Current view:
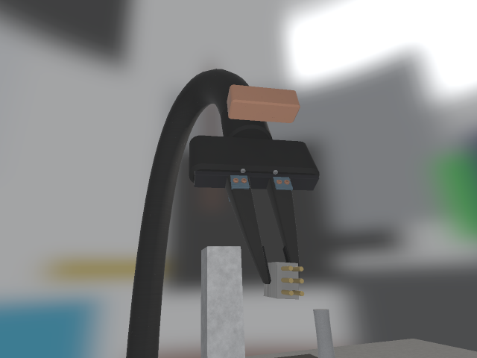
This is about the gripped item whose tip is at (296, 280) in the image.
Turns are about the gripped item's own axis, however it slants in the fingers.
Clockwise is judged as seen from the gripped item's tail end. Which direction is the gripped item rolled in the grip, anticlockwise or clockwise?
Anticlockwise
